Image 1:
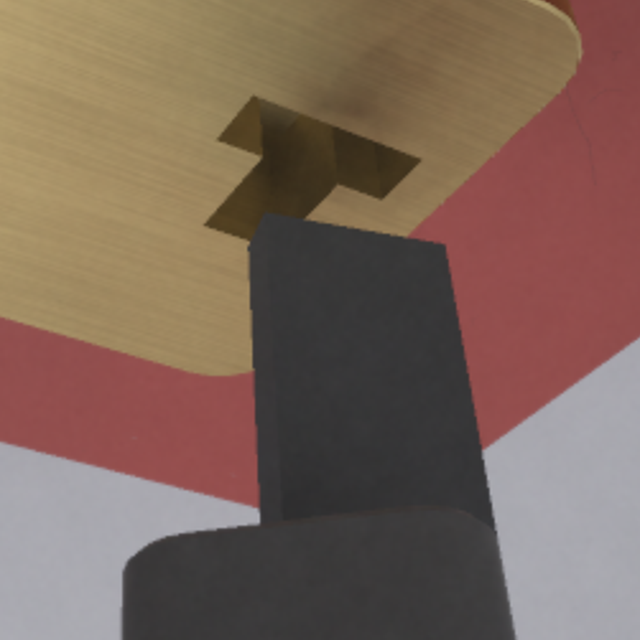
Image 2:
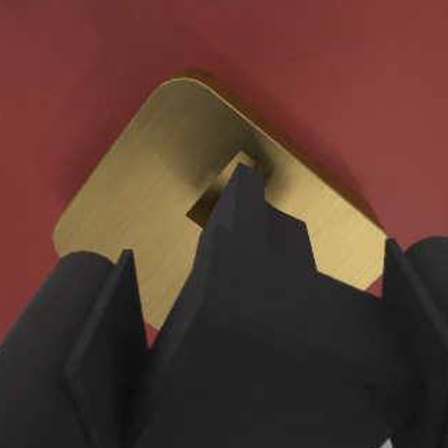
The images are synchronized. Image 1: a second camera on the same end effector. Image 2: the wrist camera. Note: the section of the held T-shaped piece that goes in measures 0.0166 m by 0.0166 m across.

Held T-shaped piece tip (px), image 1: (324, 283)
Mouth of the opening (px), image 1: (287, 185)
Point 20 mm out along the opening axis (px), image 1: (300, 366)
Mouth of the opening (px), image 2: (246, 210)
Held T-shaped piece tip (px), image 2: (258, 218)
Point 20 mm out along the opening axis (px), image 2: (245, 254)
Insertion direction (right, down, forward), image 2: [0.00, -0.25, 0.97]
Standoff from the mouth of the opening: 10.2 mm
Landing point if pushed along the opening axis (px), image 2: (257, 199)
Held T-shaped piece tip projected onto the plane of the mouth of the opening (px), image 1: (316, 196)
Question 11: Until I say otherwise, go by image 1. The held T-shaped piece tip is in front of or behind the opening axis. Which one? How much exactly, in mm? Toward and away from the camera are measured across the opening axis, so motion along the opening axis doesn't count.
Behind, 2.0 mm
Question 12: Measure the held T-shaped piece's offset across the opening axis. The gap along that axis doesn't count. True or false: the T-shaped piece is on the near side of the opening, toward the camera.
False
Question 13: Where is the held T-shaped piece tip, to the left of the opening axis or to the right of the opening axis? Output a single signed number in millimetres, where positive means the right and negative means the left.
2.6
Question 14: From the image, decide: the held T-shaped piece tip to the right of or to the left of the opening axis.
Right
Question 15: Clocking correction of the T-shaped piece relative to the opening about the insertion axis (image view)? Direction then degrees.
CW 13 deg
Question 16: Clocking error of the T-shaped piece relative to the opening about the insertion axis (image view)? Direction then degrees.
CCW 13 deg
